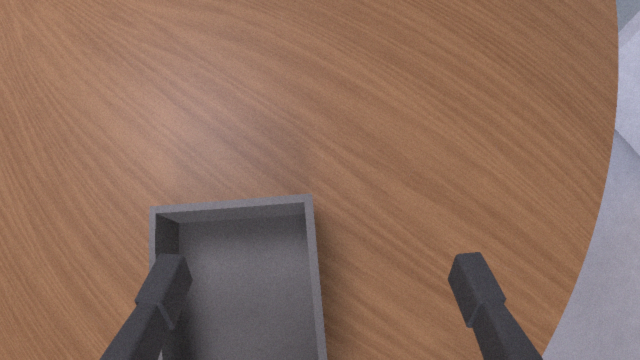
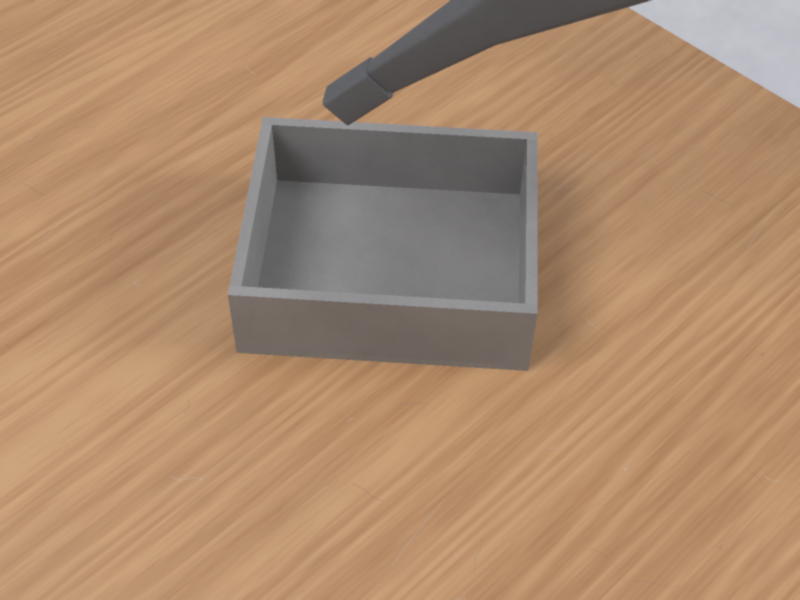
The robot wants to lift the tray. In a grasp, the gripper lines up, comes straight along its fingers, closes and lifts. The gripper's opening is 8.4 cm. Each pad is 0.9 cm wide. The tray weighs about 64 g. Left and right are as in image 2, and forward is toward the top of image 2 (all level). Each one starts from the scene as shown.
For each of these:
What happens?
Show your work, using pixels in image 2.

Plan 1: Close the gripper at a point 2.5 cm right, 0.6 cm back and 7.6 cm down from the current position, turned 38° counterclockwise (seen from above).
Open fingertips: (378, 114) and (484, 251)
Their height above the table: 0.8 cm
Way in: a finger hits the tray at (537, 188).
Answer: A finger hits the tray on the way in.

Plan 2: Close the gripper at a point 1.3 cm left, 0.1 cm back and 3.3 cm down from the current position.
Open fingertips: (305, 168) and (348, 14)
Their height above the table: 5.1 cm
Way in: clear.
Between the pads: nothing. They close 2.1 cm short of it.
Answer: The fingers miss it, and close on air.

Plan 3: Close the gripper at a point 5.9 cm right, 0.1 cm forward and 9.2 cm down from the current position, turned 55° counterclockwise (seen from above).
Open fingertips: (435, 145) and (592, 251)
Their height above the table: -0.8 cm
Way in: a finger hits the table at (623, 218).
Answer: A finger hits the table on the way in.

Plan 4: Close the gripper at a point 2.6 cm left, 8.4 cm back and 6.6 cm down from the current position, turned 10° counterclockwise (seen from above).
Open fingertips: (289, 231) and (282, 425)
Their height above the table: 1.8 cm
Way in: clear.
The fingers overlap it by 2.6 cm from their tips.
Width at the pads: 0.5 cm
Once gripped, the pads press on it head-on.
Weight: about 64 g
Center of mass: (391, 248)
The pads can hold that.
Answer: It's held firmly, and lifts cleanly.

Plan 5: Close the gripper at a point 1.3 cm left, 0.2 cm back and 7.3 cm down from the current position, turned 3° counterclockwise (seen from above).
Open fingertips: (316, 247) and (344, 94)
Their height above the table: 1.1 cm
Way in: clear.
The fingers overlap it by 3.6 cm from their tips.
Width at the pads: 0.4 cm
Once gripped, the pads press on it head-on.
Weight: about 64 g
Center of mass: (391, 248)
The pads can hold that.
Answer: It's held firmly, and lifts cleanly.

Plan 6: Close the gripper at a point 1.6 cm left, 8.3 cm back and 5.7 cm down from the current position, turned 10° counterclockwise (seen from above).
Open fingertips: (314, 211) and (310, 405)
Their height above the table: 2.7 cm
Way in: clear.
The fingers overlap it by 1.3 cm from their tips.
Width at the pads: 0.5 cm
Once gripped, the pads press on it head-on.
Weight: about 64 g
Center of mass: (391, 248)
The pads can hold that.
Answer: It's held firmly, and lifts cleanly.
